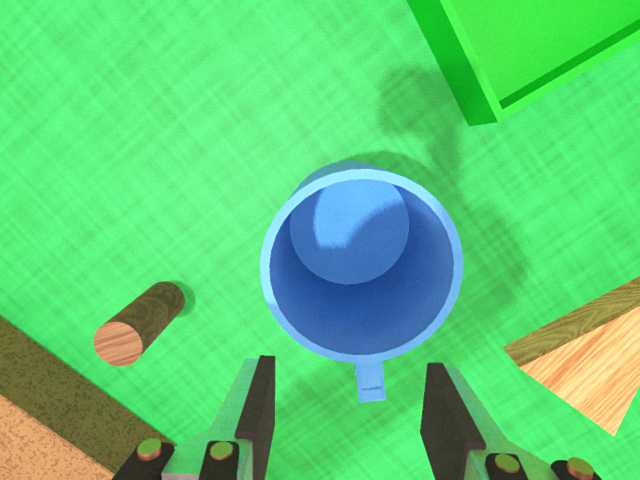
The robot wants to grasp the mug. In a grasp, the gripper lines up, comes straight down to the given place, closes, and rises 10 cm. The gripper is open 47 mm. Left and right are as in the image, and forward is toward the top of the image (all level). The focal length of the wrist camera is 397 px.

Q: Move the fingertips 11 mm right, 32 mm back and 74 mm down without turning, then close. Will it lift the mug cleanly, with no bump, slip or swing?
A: Yes.

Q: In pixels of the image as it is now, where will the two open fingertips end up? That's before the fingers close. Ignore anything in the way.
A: [316, 360] and [407, 364]

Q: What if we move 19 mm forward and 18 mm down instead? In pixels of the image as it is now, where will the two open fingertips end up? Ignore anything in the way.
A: [280, 313] and [414, 318]

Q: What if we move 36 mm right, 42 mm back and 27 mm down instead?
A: [374, 444] and [490, 449]

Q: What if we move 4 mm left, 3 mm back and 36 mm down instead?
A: [276, 345] and [391, 350]

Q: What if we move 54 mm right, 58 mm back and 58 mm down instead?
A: [402, 426] and [498, 430]

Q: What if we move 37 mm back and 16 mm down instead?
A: [283, 453] and [407, 459]

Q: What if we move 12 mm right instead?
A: [313, 392] and [461, 398]

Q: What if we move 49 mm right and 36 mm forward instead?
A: [436, 285] and [596, 292]
